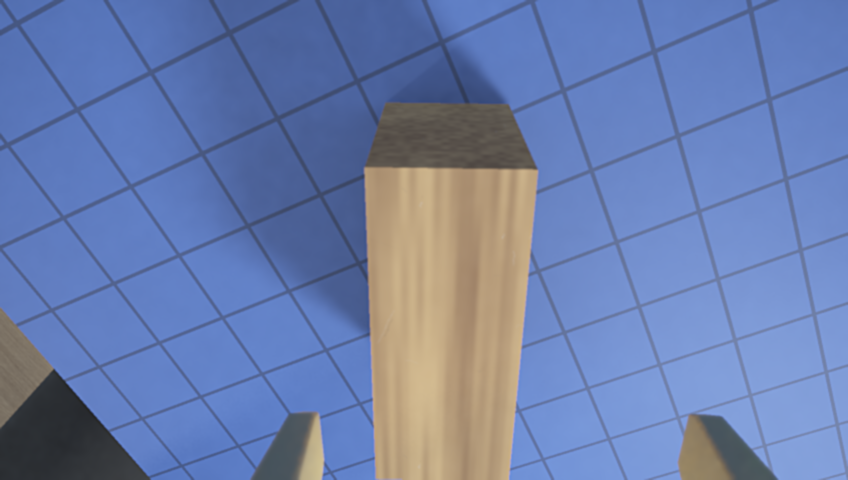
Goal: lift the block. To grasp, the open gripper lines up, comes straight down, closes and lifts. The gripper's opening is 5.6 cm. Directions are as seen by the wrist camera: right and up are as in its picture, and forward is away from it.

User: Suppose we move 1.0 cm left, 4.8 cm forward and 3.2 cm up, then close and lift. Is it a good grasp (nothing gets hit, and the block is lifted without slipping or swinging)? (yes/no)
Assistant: yes

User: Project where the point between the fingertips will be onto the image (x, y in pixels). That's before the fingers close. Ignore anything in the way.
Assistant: (432, 233)

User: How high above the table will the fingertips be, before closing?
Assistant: 5.2 cm
